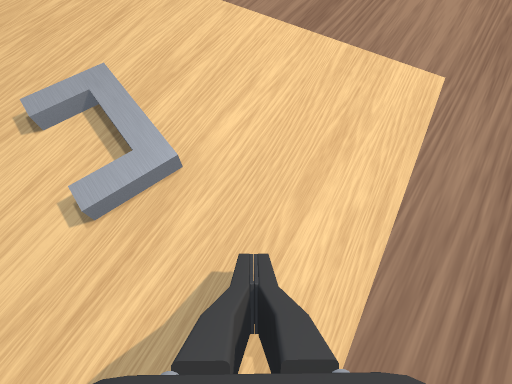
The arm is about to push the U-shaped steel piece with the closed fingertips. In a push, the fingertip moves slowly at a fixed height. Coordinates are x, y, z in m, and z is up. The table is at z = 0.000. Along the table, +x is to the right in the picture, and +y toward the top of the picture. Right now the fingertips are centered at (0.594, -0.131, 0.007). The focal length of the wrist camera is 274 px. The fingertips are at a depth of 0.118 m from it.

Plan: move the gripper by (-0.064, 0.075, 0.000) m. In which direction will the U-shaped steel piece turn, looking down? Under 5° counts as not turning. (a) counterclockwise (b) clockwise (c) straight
a
